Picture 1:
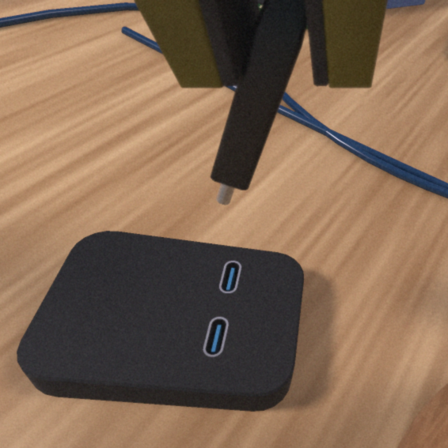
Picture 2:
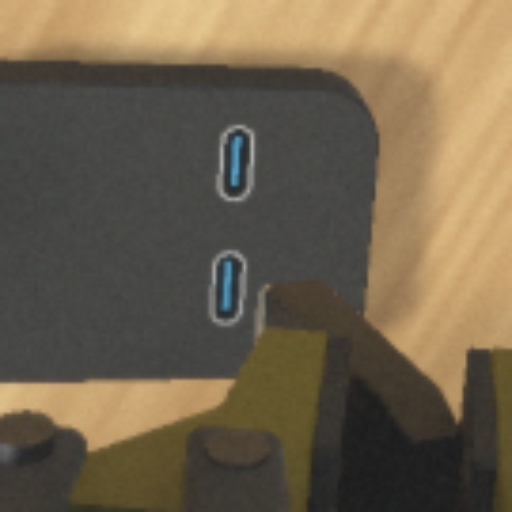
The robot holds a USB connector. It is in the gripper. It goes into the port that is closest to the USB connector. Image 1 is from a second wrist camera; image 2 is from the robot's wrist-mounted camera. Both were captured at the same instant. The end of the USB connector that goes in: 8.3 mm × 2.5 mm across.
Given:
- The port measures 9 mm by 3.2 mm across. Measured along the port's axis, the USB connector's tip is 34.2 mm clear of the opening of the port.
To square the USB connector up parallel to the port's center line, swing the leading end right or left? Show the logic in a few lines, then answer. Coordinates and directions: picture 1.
Leading end at x=226, y=190
30 mm back along its center line: x=275, y=43
If it were straight, that would be at x=223, y=33
The difference has a component of 52.3 px right
At about 7.37 px/mm, that's 52.3 / 7.37 = 7.1 mm
Its rear end leans asin(7.1 / 30) = 14° that way, so its leading end points left
=> Right
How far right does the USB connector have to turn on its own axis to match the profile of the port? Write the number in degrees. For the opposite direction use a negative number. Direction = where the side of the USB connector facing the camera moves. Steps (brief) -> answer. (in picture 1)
Across its leading end, its midline runs from x=219, y=188 to x=232, y=192
Matched to the port, that would run from x=219, y=188 to x=232, y=192
So it's rolled about 0°
=> 0
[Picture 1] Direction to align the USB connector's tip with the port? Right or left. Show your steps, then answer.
Leading end at x=226, y=190, port at x=230, y=276
Gap along the axis ≈ 34.2 mm
Pushed straight in, it lands at x=227, y=293
Its miss has a component of 2.9 px left
Scale that way ≈ 4.29 px/mm
Offset = 2.9 / 4.29 = 0.7 mm
=> Right
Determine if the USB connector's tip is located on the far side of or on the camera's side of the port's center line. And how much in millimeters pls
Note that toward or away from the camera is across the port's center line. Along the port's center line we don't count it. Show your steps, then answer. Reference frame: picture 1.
Picture 1: leading end at x=226, y=190, port at x=230, y=276
Picture 2: leading end at x=266, y=321, port at x=236, y=163
Let g be the gap along the axis, d the offset away from picture 1's camera, and s the offset to the right in picture 1
s ≈ -0.7 mm
In picture 1 it looks 16.0 mm out along the axis: 0.59 g + 0.81 d = 16.0
In picture 2 it looks 16.6 mm out along the axis: 0.35 g - 0.93 d + 0.11 s = 16.6
Solving: g = 34.1 mm, d = -5.1 mm
=> Camera's side, 5.1 mm
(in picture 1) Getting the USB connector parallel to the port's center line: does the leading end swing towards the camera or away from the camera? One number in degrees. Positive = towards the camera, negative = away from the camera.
-1
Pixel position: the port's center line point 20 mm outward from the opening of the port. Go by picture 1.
x=230, y=222
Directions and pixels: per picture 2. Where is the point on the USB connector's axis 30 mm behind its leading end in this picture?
x=384, y=449
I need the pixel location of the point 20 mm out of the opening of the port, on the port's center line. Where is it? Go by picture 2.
x=252, y=224
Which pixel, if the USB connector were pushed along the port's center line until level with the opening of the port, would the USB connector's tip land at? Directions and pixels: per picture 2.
x=236, y=201
